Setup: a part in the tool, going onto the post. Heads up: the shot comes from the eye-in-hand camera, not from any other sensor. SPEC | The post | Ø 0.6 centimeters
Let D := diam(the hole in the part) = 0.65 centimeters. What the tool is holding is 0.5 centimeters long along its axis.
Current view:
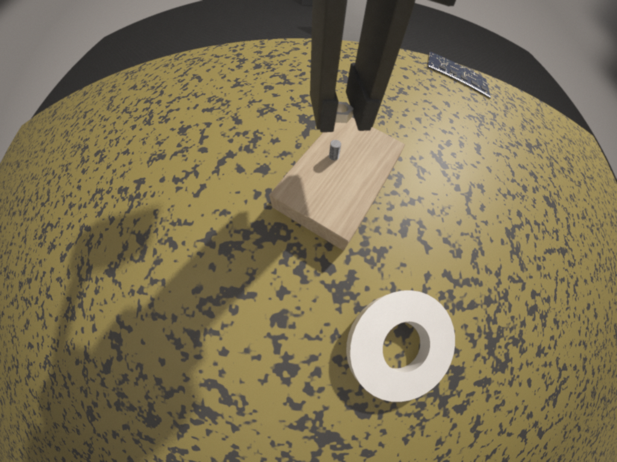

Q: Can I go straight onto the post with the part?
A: Not yet. Tilt the part's rear end 2° right, pivoting on its leading end. Move the part 0.0009 m to the far side. Then push it straight on.
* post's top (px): (335, 143)
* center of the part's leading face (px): (340, 116)
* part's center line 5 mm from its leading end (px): (341, 108)
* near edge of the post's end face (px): (335, 147)
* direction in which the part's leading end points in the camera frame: [0.02, 0.39, 0.92]
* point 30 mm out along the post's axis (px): (342, 98)
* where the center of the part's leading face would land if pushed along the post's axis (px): (335, 144)
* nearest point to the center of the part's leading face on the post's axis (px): (340, 115)
